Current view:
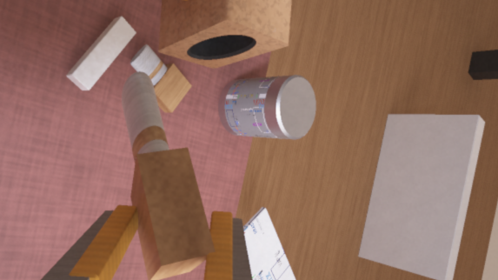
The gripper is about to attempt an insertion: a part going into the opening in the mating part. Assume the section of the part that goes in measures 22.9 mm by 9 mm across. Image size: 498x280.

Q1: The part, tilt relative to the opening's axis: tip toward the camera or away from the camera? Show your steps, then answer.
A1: If it were straight, the part would be seen about 79° from end-on
It's seen about 59° from end-on
Its back end leans 79 - 59 = 20° toward the camera, so its tip points away from the camera
=> Away
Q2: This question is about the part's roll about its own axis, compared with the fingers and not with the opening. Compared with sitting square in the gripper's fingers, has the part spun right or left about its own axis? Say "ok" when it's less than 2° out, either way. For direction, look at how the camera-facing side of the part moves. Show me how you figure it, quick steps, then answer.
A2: Across its tip, its midline runs from x=121, y=95 to x=151, y=93
Square in the fingers, that would run from x=122, y=97 to x=151, y=91
So it's rolled about 14° right
=> Right
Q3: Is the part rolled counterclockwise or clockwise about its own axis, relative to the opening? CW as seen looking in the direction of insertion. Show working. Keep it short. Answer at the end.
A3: Across its tip, its midline runs from x=121, y=95 to x=151, y=93
Matched to the opening, that would run from x=122, y=92 to x=150, y=95
So it's rolled about 20° counterclockwise
=> Counterclockwise
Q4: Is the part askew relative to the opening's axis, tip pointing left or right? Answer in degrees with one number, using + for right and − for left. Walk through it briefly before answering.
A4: Tip at x=136, y=94
50 mm back along its center line: x=176, y=265
If it were straight, that would be at x=125, y=267
The difference has a component of 53.8 px right
At about 3.78 px/mm, that's 53.8 / 3.78 = 14.2 mm
Its back end leans asin(14.2 / 50) = 16° that way, so its tip points left
=> -16
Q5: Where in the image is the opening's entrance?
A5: x=219, y=48
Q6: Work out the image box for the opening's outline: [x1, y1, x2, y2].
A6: [189, 35, 253, 59]
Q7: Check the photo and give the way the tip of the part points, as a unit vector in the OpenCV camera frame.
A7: [-0.27, -0.93, 0.26]
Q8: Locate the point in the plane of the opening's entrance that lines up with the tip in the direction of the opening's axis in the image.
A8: x=140, y=39
